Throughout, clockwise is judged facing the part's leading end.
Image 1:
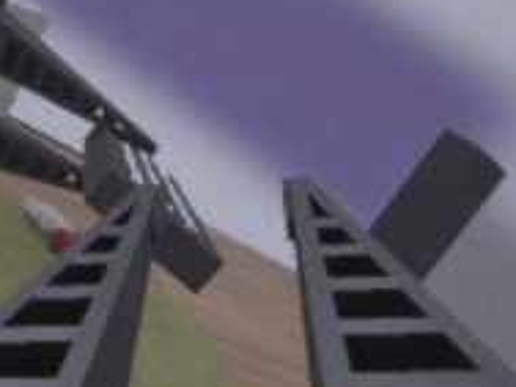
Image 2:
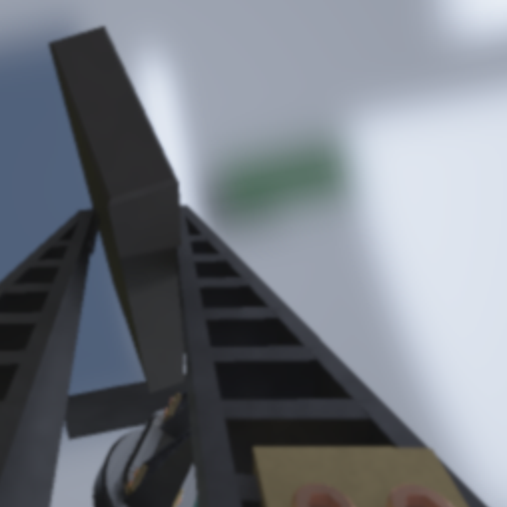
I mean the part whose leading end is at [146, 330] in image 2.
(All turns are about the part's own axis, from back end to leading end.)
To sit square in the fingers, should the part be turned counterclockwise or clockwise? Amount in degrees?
Counterclockwise, 18 degrees
